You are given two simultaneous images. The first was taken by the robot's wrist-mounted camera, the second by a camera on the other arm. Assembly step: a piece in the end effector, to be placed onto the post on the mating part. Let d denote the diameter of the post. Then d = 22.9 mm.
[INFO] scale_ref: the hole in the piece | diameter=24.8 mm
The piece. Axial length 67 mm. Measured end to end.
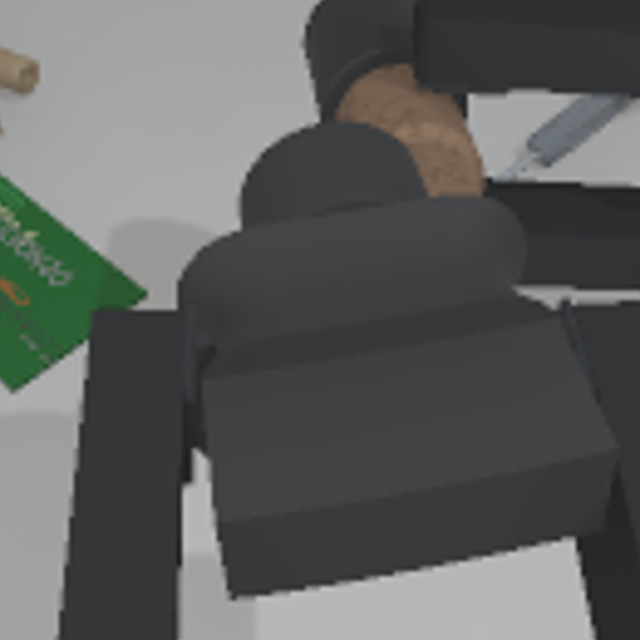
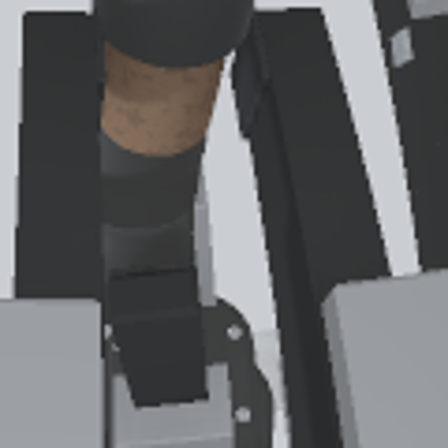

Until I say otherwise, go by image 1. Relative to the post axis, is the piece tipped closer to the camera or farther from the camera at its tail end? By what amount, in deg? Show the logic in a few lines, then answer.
If it were straight, the piece would be seen about 31° from end-on
It's seen about 37° from end-on
Its tail end leans 37 - 31 = 6° farther from the camera, so its leading end points closer to the camera
Answer: Farther, 6 degrees
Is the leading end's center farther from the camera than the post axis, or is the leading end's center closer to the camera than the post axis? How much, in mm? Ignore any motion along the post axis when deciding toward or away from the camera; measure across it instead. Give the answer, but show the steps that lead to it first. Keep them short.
Image 1: leading end at x=330, y=198, post at x=420, y=191
Image 2: leading end at x=142, y=73, post at x=152, y=117
Let g be the gap along the axis, d the offset away from image 1's camera, and s the offset to the right in image 1
s ≈ -14.5 mm
In image 1 it looks -3.5 mm out along the axis: 0.52 g + 0.85 d + 0.06 s = -3.5
In image 2 it looks -9.0 mm out along the axis: 0.66 g + 0.07 d + 0.75 s = -9.0
Solving: g = 3.4 mm, d = -5.2 mm
Answer: Closer, 5.2 mm
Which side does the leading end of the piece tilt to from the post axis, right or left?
Left
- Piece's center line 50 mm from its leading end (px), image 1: x=393, y=426
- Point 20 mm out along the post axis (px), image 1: x=441, y=257
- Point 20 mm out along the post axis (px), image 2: x=141, y=176
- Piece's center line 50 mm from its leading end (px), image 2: x=139, y=217
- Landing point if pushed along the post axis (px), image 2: x=144, y=63
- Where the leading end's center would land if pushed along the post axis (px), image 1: x=328, y=188
